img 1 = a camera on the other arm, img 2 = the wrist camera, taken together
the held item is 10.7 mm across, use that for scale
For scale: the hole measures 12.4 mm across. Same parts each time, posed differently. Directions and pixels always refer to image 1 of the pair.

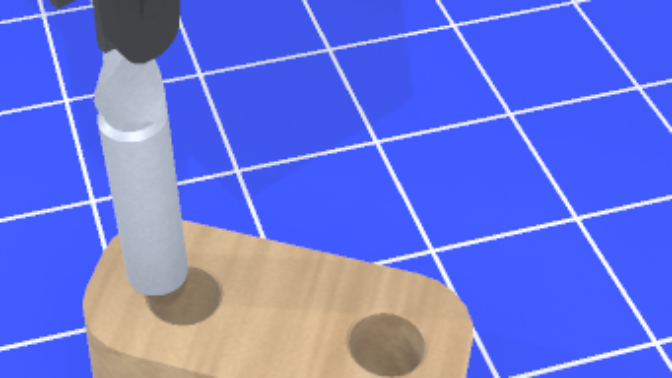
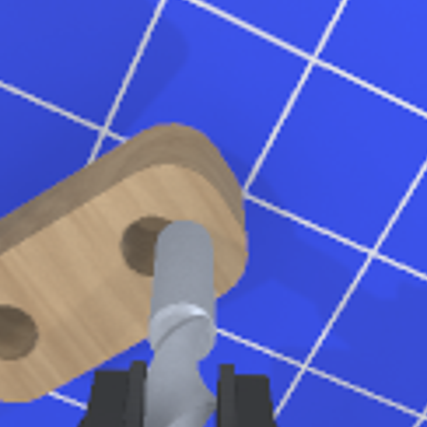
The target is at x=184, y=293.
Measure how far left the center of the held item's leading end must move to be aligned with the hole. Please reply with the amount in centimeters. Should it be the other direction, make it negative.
-0.43

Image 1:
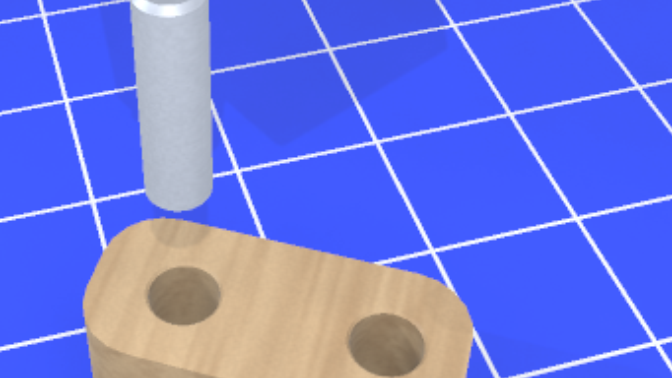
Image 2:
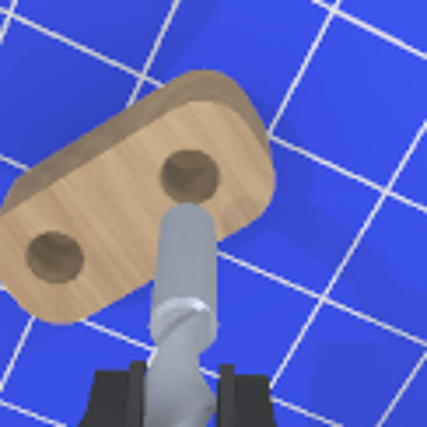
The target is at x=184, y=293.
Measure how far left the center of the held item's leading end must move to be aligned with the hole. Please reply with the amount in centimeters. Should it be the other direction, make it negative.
0.00

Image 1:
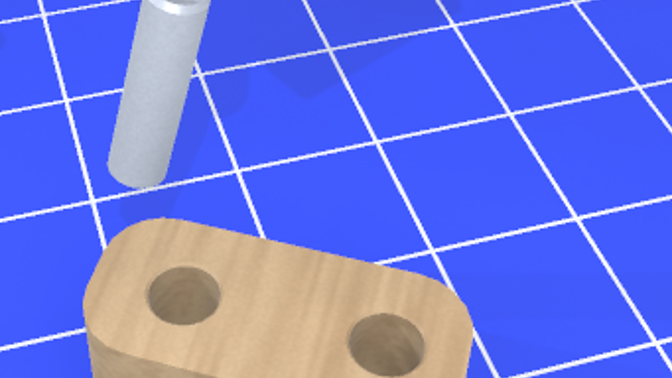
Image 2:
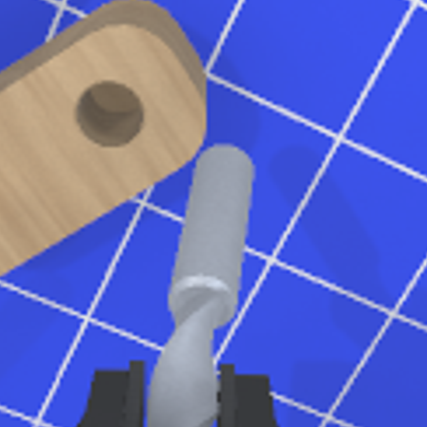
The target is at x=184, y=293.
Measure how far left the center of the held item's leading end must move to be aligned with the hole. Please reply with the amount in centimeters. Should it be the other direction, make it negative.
-0.69

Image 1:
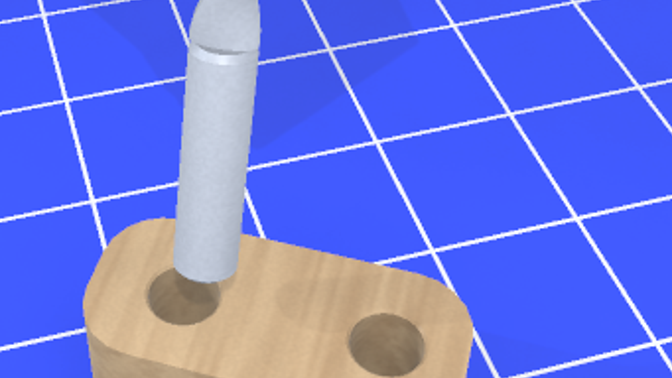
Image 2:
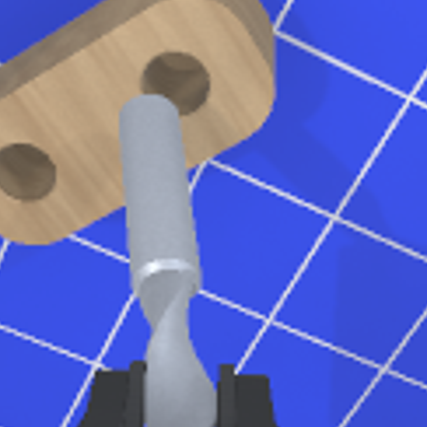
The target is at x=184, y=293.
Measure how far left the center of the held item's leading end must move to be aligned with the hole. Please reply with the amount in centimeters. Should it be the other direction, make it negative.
+0.36
